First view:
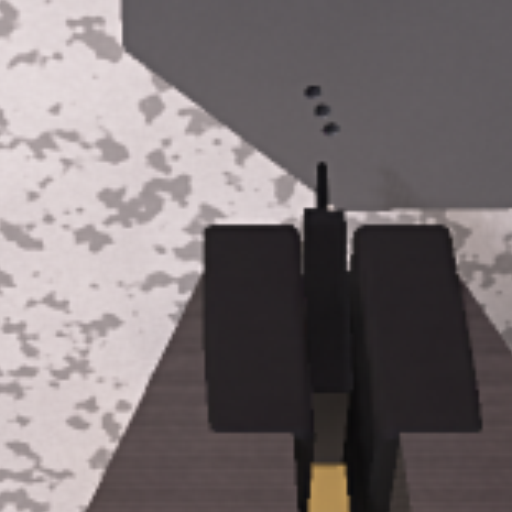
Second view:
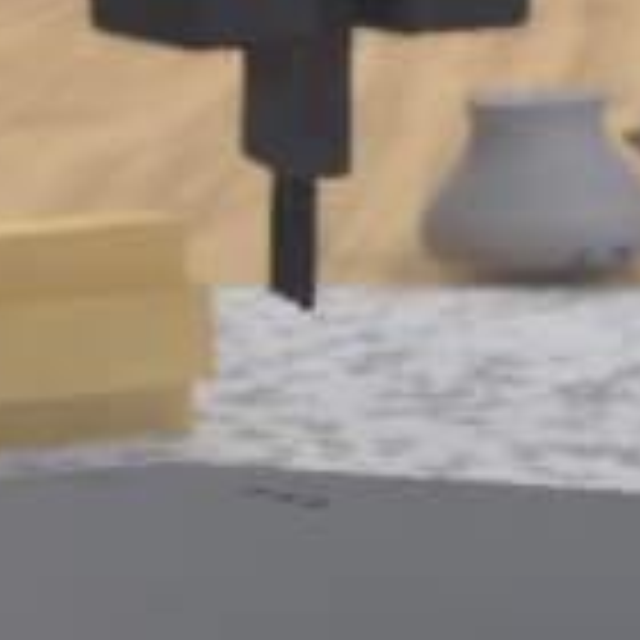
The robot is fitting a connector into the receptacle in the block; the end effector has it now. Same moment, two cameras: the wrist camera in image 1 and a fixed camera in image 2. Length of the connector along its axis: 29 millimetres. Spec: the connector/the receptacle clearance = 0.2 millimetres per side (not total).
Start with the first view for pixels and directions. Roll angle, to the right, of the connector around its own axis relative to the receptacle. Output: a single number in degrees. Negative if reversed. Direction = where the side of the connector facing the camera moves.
+24
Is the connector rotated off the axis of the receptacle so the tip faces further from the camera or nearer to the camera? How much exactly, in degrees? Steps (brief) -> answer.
If it were straight, the connector would be seen about 43° from end-on
It's seen about 39° from end-on
Its rear end leans 43 - 39 = 4° nearer to the camera, so its tip points further from the camera
So: further, 4°
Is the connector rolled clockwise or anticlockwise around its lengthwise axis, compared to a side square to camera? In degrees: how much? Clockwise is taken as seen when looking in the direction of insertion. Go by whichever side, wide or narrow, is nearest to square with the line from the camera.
clockwise, 4°
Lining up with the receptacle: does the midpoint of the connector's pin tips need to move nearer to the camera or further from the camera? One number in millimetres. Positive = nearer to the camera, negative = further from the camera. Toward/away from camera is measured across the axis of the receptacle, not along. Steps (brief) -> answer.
The first view: tip at (320, 188), receptacle at (322, 111)
The second view: tip at (292, 300), receptacle at (284, 497)
Let g be the gap along the axis, d the offset away from the first view's camera, and s the offset to the right in the first view
s ≈ -0.9 mm
In the first view it looks 6.9 mm out along the axis: 0.64 g + 0.77 d = 6.9
In the second view it looks 11.1 mm out along the axis: 0.98 g + 0.18 d - 0.08 s = 11.1
Solving: g = 11.3 mm, d = -0.5 mm
So: -0.5
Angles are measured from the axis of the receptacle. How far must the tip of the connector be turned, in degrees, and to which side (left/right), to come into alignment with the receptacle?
2 degrees, left
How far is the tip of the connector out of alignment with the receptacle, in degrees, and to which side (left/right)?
2 degrees, right
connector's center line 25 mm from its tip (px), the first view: (325, 393)
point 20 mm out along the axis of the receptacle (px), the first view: (337, 258)
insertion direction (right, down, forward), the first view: [0.00, -0.68, 0.73]
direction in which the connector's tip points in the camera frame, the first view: [0.05, -0.64, 0.76]
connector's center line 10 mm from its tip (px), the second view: (295, 127)
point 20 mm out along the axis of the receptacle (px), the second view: (267, 151)
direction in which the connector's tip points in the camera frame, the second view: [0.02, 0.99, 0.14]
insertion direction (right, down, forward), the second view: [0.07, 0.99, 0.09]
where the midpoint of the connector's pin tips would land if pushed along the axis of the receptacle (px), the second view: (302, 496)
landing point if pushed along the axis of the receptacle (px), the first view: (312, 108)
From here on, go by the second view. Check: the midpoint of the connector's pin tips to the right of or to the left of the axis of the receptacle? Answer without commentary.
right
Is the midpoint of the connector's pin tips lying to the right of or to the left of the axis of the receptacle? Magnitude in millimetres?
right, 1.0 mm
